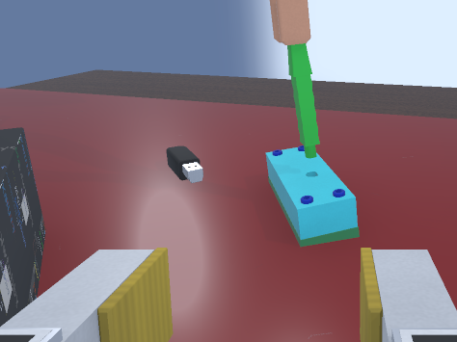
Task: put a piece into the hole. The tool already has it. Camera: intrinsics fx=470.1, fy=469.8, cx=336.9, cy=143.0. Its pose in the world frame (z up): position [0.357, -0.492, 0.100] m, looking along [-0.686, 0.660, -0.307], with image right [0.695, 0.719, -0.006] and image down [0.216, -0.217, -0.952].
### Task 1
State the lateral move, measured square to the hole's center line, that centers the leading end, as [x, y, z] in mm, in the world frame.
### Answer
[1.0, -1.3, -0.1]

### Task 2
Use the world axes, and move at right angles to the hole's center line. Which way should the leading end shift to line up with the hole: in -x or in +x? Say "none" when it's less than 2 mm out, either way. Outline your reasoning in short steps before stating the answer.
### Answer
Move right ≈ -0.4 mm, along [0.63, 0.77, 0.07]
Move away from the camera ≈ -1.6 mm, along [-0.78, 0.63, 0.02]
x: -0.4 × 0.63 + -1.6 × -0.78 = 1.0 mm
Answer: none

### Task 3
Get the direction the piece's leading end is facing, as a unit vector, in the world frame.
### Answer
[0.08, 0.08, -0.99]

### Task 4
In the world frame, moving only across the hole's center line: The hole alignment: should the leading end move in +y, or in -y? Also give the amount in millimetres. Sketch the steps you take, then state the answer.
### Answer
Move right ≈ -0.4 mm, along [0.63, 0.77, 0.07]
Move away from the camera ≈ -1.6 mm, along [-0.78, 0.63, 0.02]
y: -0.4 × 0.77 + -1.6 × 0.63 = -1.3 mm
Answer: -y, 1.3 mm
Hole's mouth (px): x=312, y=174
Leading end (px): x=311, y=156
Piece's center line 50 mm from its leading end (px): x=297, y=49
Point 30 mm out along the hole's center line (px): x=306, y=113
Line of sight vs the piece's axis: 71 degrees
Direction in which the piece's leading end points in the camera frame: [0.11, 0.95, 0.30]
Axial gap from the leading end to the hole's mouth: 8.5 mm
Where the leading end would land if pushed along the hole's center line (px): x=313, y=172
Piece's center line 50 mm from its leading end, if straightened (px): x=301, y=49
